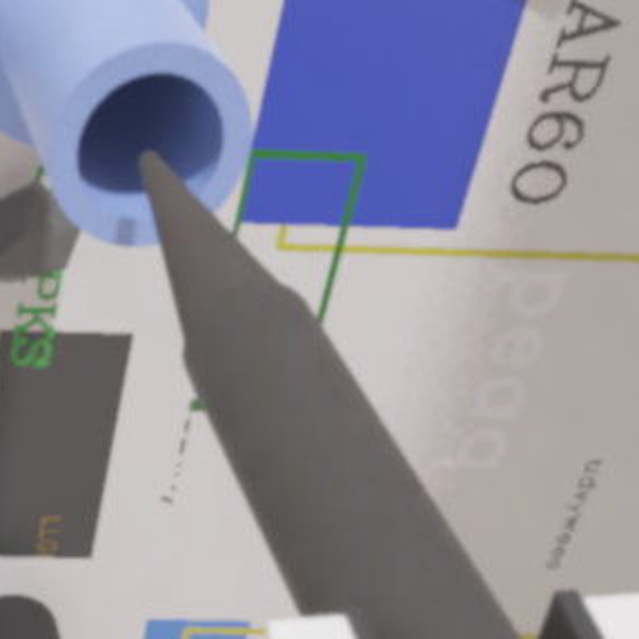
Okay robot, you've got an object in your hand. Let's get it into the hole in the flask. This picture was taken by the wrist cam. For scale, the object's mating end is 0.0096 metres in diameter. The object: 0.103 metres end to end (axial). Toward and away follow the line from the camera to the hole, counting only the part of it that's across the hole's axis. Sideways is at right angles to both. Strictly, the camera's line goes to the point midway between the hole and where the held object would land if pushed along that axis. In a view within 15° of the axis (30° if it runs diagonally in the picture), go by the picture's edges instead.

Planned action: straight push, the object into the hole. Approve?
Yes. It's lined up and straight, so push it straight in.

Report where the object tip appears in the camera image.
(148, 160)

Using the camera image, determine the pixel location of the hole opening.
(150, 148)

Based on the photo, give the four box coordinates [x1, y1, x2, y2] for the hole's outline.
[76, 72, 223, 220]

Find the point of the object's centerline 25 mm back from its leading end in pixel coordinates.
(202, 260)

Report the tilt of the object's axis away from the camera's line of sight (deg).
23

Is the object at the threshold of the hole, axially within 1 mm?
No

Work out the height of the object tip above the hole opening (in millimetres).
3.4

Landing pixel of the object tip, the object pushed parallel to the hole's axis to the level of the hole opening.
(141, 148)
